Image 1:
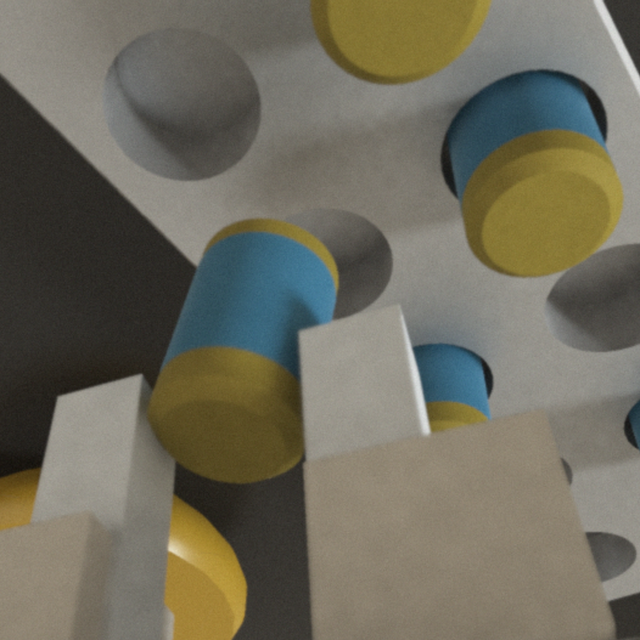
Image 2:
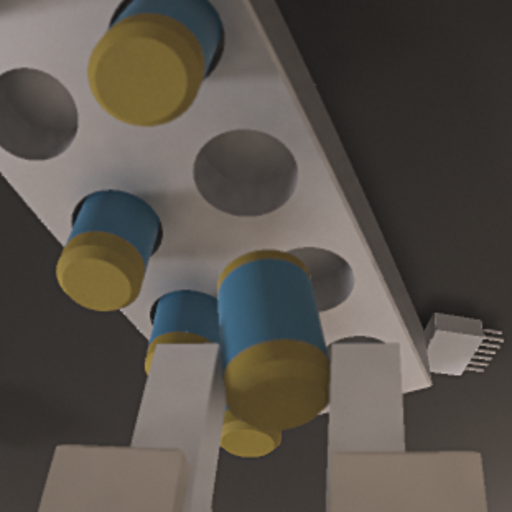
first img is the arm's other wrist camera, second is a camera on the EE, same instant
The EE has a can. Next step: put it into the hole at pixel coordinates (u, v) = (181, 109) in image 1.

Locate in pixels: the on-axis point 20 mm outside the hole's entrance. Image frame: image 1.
(165, 183)

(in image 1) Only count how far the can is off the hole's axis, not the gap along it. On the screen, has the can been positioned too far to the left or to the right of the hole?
It has been positioned too far to the right.

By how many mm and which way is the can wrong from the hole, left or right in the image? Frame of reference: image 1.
16.2 mm right

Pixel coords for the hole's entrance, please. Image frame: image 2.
(309, 281)

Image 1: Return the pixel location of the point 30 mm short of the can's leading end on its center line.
(228, 422)

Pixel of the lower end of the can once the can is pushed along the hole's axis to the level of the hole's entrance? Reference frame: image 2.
(267, 227)

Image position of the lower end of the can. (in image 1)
(271, 267)

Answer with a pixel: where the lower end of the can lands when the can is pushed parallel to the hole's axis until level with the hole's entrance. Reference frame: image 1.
(275, 198)

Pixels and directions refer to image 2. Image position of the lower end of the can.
(263, 279)

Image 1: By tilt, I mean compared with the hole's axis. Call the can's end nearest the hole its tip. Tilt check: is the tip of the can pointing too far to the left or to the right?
right

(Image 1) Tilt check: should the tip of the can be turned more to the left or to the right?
left

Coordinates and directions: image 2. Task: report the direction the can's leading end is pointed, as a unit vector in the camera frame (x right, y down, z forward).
[-0.21, -0.75, 0.62]

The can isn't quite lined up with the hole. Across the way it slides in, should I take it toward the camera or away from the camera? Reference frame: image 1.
toward

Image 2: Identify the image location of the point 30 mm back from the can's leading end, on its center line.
(279, 389)

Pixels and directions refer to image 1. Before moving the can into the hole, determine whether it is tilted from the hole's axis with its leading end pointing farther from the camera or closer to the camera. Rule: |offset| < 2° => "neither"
Closer

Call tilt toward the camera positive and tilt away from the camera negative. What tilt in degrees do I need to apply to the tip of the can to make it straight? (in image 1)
-4.4°

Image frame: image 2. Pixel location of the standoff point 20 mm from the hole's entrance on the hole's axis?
(308, 340)
